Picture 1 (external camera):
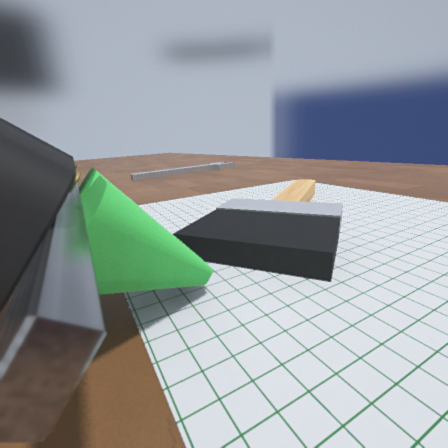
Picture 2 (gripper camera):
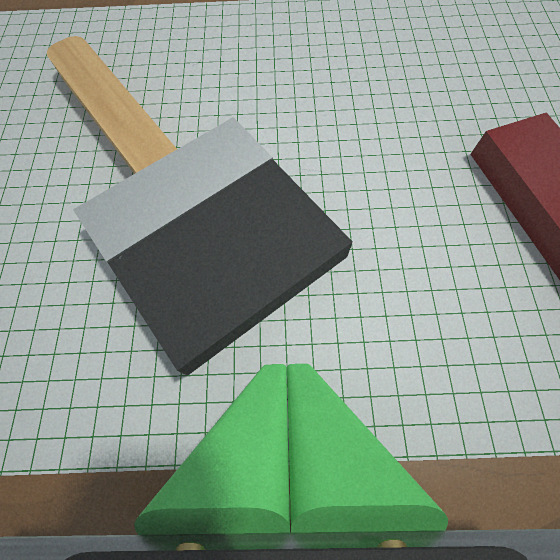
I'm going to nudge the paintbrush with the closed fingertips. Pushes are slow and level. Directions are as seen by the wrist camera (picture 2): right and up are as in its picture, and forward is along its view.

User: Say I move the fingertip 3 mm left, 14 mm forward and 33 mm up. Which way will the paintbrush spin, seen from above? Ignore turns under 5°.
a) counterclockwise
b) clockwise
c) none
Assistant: a

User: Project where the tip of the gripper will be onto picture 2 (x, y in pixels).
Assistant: [276, 265]

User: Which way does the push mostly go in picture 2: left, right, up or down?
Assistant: up

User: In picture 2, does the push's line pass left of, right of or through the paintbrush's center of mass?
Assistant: Right of it
